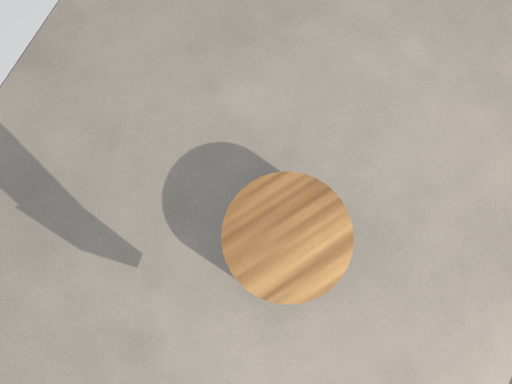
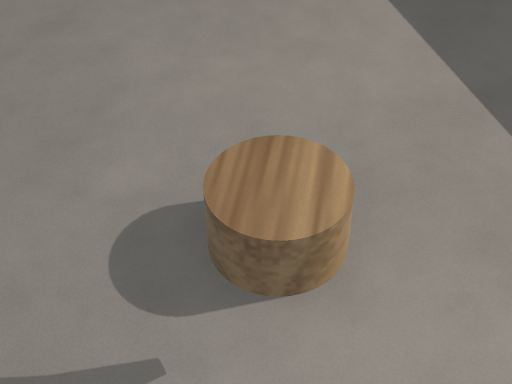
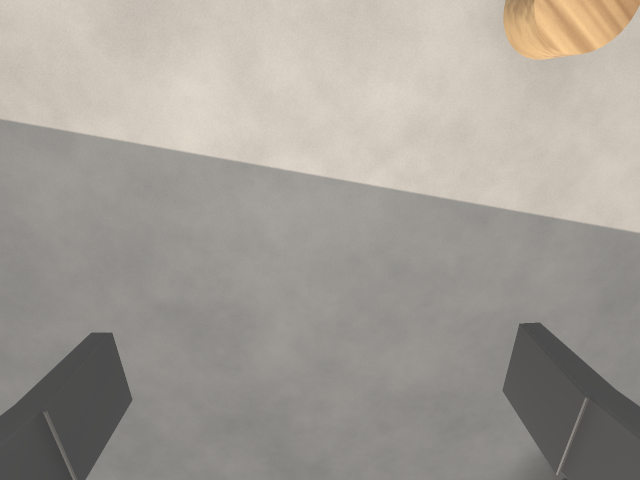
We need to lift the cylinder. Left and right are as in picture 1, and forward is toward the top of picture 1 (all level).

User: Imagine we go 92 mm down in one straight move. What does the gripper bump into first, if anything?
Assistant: Nothing
